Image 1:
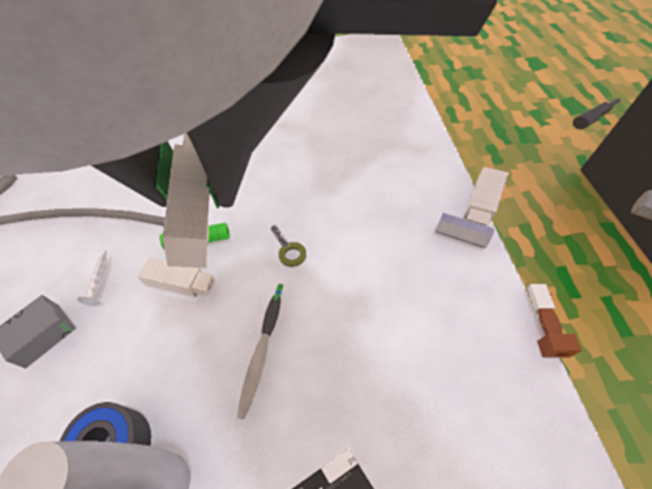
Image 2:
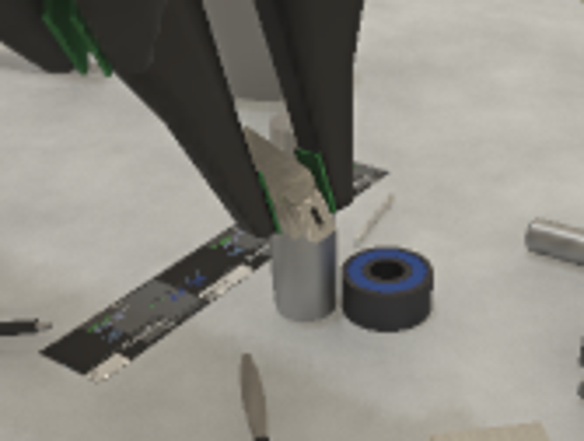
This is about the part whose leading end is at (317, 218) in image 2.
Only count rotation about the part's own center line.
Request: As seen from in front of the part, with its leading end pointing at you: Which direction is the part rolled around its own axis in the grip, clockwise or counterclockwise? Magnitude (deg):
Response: 13° counterclockwise
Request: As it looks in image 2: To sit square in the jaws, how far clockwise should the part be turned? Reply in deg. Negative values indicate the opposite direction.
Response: 13
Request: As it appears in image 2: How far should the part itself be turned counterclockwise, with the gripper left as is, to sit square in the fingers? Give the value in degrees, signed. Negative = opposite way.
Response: -13
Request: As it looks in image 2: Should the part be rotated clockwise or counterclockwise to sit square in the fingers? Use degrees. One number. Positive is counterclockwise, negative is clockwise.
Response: -13
